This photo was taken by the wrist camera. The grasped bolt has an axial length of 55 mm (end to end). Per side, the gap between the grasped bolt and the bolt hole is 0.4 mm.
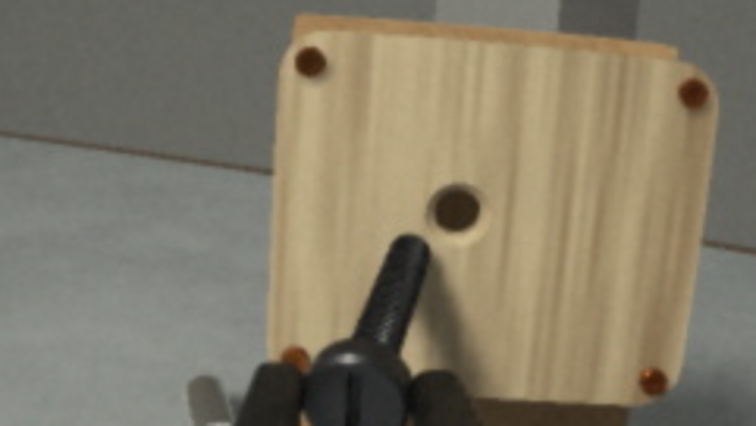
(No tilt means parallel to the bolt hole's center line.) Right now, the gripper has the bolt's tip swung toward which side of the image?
Right
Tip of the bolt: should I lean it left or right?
Left.
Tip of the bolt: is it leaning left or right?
Right.
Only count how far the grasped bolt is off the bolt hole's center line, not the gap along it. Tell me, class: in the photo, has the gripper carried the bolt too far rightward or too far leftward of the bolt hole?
It has carried it too far leftward.
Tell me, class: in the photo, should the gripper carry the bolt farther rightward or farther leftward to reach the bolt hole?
It should carry it farther rightward.
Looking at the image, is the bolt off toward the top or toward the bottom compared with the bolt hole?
It's off toward the bottom of the image.
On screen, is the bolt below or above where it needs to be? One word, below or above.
below
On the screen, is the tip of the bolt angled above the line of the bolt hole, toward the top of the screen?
Yes
